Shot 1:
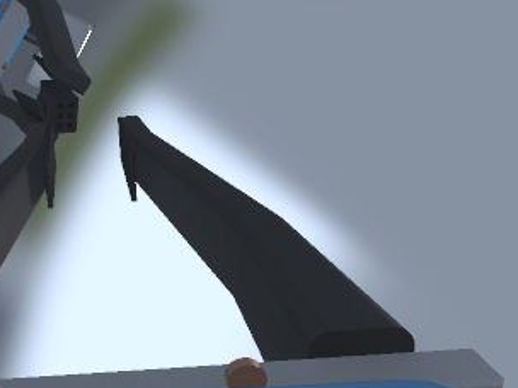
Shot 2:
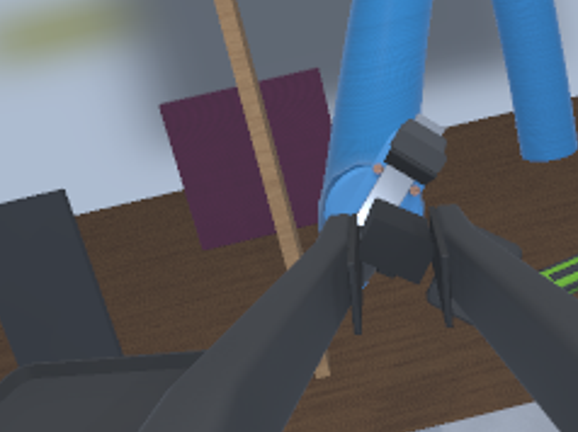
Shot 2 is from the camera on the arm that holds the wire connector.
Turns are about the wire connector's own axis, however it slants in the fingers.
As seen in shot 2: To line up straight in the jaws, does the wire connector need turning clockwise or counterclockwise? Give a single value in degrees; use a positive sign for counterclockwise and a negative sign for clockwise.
29

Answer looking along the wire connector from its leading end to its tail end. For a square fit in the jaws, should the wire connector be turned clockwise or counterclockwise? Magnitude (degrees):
clockwise, 29°
